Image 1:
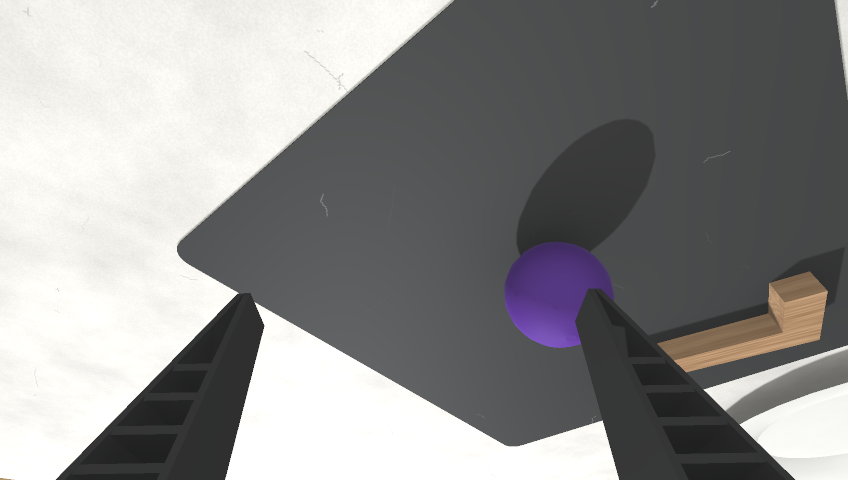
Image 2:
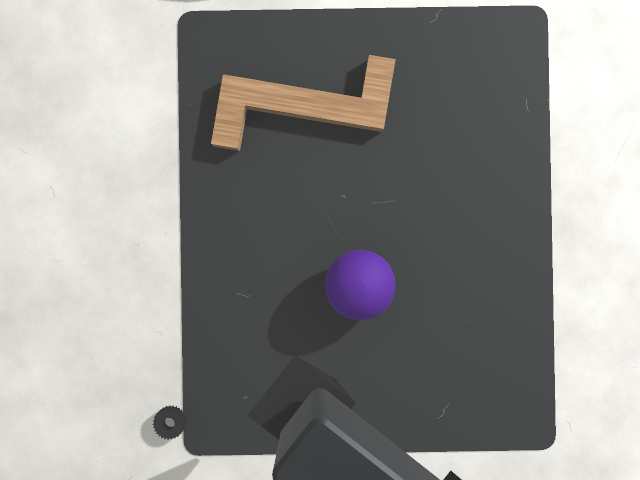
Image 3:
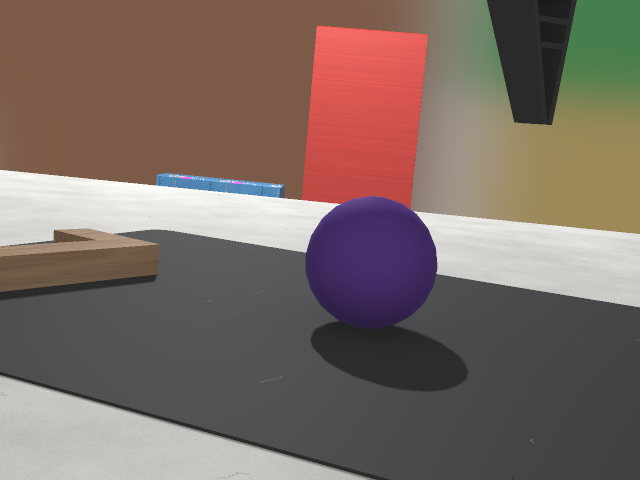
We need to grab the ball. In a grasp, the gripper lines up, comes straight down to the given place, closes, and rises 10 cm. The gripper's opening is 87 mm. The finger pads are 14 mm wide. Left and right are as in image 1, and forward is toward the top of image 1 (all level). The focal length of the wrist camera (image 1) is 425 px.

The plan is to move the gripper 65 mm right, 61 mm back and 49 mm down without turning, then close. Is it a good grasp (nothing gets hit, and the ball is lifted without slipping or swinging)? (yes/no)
yes

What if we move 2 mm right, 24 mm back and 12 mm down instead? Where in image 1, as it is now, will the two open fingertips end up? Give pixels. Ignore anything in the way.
[292, 325] and [556, 321]

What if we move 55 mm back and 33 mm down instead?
[314, 328] and [524, 326]

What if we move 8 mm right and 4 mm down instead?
[290, 297] and [604, 292]
